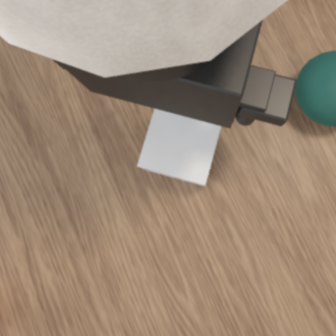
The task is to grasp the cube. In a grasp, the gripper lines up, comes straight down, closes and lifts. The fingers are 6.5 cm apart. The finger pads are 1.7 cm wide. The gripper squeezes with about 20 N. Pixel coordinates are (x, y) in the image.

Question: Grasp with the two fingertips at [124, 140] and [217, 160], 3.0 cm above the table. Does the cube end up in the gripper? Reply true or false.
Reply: true
